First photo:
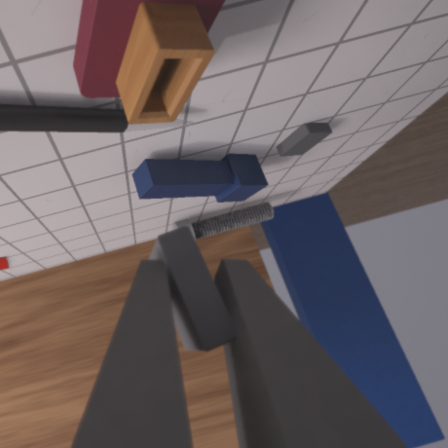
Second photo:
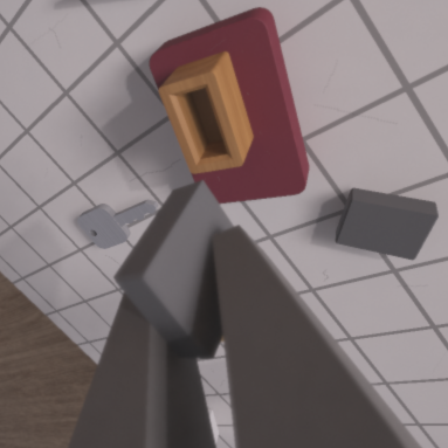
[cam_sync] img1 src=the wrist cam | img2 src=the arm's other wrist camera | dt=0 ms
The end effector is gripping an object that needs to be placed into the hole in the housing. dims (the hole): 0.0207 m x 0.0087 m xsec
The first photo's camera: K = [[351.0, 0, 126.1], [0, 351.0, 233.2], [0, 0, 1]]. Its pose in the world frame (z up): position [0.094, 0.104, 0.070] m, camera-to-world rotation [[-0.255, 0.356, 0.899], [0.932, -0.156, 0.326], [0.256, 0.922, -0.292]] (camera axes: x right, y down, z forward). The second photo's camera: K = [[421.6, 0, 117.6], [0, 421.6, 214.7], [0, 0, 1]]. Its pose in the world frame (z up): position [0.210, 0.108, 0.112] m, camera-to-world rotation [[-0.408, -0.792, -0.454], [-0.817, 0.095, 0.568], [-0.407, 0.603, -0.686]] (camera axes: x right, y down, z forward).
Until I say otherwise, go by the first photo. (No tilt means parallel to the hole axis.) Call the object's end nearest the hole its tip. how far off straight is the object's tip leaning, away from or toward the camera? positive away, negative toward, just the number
-2°
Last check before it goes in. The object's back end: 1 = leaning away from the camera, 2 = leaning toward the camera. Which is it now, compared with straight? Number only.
1
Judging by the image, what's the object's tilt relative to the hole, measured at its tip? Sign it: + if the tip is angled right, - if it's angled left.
-6°
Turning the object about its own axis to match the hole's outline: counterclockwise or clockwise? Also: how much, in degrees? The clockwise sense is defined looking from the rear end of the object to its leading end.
clockwise, 13 deg
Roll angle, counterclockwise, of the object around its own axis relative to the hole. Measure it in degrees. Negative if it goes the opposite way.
13
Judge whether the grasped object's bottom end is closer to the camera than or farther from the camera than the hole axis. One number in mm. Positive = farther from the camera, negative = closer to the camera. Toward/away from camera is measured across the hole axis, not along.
-9
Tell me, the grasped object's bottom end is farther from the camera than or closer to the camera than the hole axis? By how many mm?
closer, 9 mm
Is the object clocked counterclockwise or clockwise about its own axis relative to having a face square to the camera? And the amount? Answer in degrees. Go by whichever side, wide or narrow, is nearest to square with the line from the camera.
clockwise, 14 deg
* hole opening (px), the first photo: (167, 91)
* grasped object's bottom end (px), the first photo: (165, 242)
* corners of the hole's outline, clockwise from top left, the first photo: (167, 62), (196, 62), (168, 114), (142, 115)
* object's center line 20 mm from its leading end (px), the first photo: (201, 326)
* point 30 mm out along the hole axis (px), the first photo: (201, 184)
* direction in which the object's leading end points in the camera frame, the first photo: [-0.36, -0.89, 0.27]
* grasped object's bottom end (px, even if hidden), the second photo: (215, 222)
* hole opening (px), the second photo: (201, 127)
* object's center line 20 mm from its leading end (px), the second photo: (173, 300)
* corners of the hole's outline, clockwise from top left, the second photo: (174, 97), (204, 89), (226, 156), (198, 161)
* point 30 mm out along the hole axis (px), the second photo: (166, 186)
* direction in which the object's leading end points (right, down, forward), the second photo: [0.48, -0.63, 0.61]
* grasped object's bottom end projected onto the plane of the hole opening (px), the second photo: (257, 118)
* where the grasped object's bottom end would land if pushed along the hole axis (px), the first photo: (117, 89)
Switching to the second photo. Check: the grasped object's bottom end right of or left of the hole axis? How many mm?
right, 12 mm
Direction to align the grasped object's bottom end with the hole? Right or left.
left
